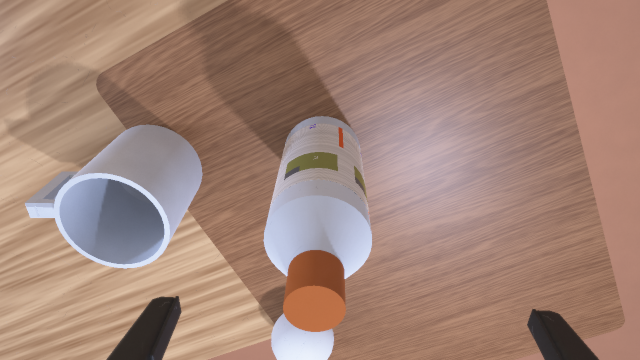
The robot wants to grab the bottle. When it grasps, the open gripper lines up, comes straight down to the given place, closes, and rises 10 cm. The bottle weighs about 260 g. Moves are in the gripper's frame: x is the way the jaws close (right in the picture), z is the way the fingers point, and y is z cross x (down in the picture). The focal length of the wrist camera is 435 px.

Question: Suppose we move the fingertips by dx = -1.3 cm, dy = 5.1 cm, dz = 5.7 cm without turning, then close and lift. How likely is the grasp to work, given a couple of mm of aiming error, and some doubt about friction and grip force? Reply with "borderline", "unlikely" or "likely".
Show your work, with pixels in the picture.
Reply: Open fingertips: (205, 295) and (427, 303)
Their height above the table: 15.5 cm
Way in: clear.
The fingers overlap it by 1.1 cm from their tips.
Width at the pads: 2.7 cm
Once gripped, the pads press on it about 5° from head-on.
Weight: about 260 g
Center of mass: (320, 197), 0.5 cm horizontally from the middle of where it's gripped
The pads can hold that.
Answer: likely

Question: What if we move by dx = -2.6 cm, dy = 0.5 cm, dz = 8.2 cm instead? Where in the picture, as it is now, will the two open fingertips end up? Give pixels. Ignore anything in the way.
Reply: (180, 183) and (402, 190)

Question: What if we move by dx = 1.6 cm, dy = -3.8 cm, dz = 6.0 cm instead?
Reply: (258, 116) and (535, 125)
